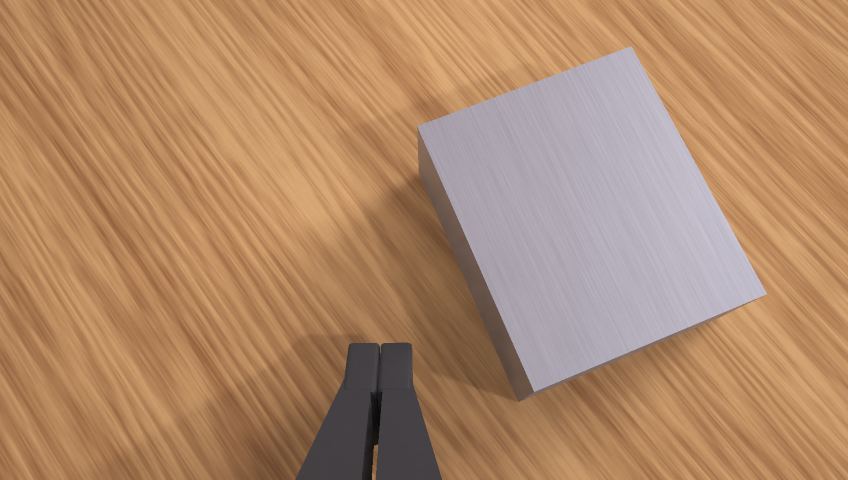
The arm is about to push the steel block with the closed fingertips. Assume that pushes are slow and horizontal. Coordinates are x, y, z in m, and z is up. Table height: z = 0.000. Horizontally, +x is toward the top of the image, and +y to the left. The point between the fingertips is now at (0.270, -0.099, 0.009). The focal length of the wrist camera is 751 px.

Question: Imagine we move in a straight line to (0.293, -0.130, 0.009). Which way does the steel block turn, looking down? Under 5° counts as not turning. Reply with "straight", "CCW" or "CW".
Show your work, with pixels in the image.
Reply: The push goes from (381, 369) to (515, 271).
In the image, it goes mostly right.
The center of mass is at (574, 226). Projected to the push's height, it's at (570, 231).
The push's line passes through the center of mass.
Pushing right, through the center of mass, slides it with almost no turn.
Answer: straight
